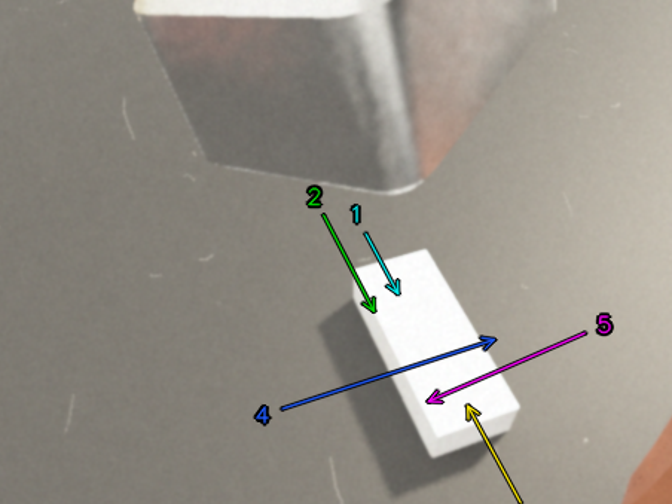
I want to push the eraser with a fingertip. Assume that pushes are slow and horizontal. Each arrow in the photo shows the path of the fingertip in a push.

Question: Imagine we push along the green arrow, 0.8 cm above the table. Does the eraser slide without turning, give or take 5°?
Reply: No.
